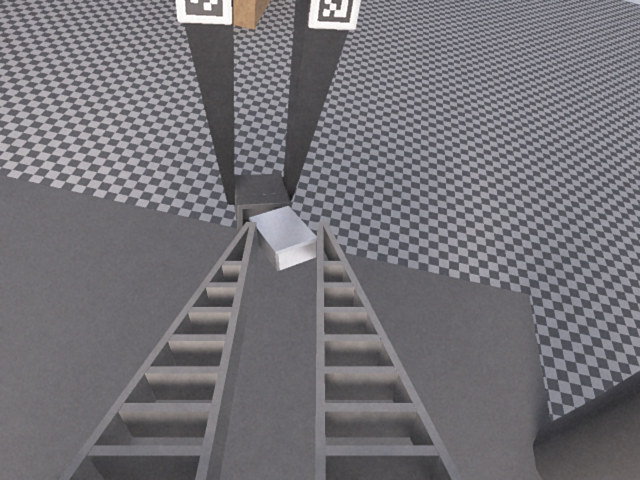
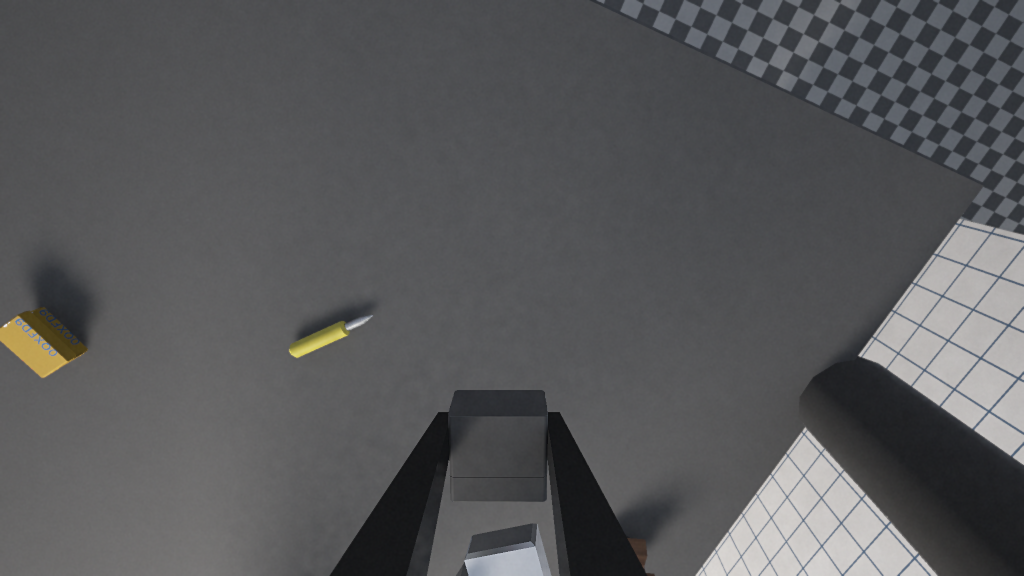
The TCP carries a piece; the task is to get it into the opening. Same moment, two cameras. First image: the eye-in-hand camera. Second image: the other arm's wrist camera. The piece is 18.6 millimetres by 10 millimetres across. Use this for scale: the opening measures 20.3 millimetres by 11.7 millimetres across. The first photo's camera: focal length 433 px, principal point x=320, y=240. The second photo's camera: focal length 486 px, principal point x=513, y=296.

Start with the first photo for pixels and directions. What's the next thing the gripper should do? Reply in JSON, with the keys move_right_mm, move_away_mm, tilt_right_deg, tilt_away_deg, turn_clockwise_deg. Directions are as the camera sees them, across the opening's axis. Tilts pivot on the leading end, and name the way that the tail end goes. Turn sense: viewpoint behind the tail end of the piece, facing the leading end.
{"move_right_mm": -2.1, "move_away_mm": 7.3, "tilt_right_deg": -16, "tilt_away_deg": 5, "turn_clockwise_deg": 5}
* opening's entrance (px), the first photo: x=264, y=217
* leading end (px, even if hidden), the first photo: x=269, y=219
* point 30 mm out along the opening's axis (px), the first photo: x=274, y=262
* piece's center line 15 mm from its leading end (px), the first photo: x=283, y=237
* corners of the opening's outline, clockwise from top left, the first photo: x=242, y=209, x=286, y=206, x=284, y=225, x=242, y=228
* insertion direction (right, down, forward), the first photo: [-0.23, -0.68, 0.70]
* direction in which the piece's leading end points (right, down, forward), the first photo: [-0.49, -0.53, 0.69]
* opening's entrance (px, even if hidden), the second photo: x=499, y=484
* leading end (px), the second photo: x=500, y=538
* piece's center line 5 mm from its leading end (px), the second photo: x=505, y=555
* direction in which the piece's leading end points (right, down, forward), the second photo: [-0.26, -0.96, -0.08]
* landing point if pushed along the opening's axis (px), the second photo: x=500, y=501
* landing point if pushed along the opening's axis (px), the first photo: x=265, y=204
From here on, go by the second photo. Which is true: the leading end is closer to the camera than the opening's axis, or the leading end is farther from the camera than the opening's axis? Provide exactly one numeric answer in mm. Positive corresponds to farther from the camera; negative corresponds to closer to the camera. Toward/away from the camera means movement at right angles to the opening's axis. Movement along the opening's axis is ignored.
-7.6
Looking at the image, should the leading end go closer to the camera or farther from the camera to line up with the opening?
farther
